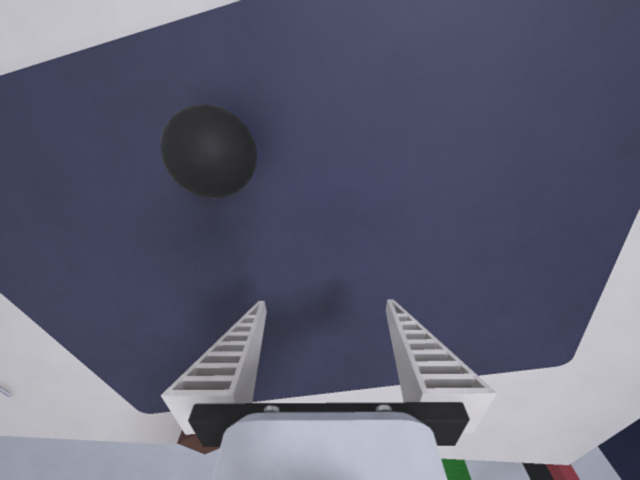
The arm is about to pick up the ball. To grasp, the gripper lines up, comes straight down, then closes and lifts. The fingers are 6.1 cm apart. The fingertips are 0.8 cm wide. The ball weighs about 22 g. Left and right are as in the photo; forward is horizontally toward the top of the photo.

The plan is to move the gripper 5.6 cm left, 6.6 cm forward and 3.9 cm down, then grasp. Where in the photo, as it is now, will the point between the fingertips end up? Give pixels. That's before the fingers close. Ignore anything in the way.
[213, 151]

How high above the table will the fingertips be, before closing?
1.1 cm

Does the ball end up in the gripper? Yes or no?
Yes

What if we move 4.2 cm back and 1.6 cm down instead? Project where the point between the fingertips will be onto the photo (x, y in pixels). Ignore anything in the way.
[324, 333]

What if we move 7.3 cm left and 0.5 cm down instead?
[185, 297]

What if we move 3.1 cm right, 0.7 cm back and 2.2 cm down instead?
[378, 287]
